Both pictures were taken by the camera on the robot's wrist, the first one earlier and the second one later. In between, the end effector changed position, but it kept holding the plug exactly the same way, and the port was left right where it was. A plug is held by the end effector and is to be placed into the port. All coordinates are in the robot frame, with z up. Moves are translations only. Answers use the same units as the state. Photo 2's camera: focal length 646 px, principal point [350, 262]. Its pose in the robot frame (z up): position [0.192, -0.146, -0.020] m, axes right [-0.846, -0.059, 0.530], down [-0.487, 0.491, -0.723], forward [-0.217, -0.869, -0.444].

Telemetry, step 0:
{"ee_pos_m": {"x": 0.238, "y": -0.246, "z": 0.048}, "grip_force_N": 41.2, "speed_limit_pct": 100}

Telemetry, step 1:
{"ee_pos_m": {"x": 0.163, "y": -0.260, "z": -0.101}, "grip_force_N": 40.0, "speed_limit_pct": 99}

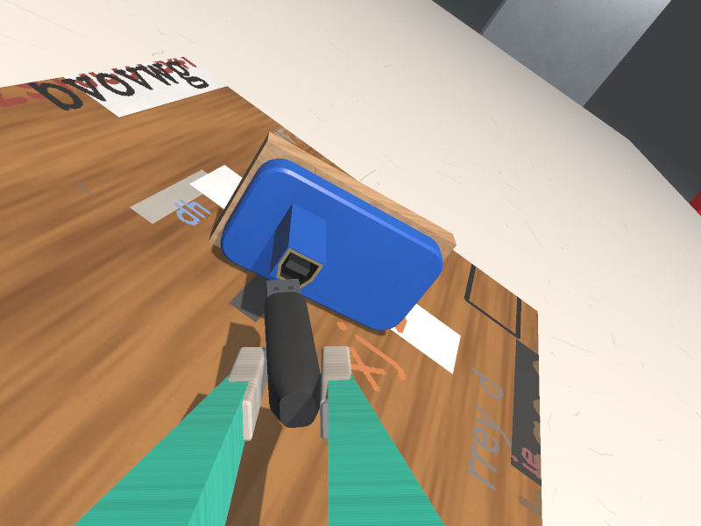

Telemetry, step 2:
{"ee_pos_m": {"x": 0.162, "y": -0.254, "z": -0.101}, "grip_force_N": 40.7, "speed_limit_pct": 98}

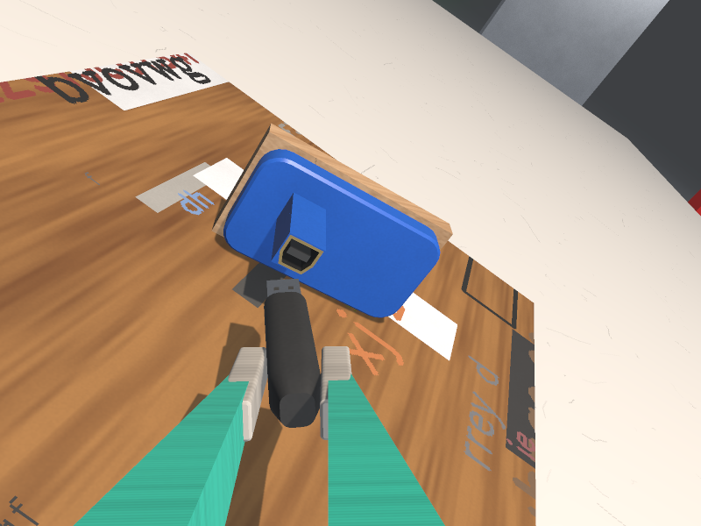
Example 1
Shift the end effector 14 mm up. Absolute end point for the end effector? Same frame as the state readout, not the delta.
{"x": 0.162, "y": -0.254, "z": -0.087}
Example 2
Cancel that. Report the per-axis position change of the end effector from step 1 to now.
{"x": -0.001, "y": 0.006, "z": 0.000}
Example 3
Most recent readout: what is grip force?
40.7 N
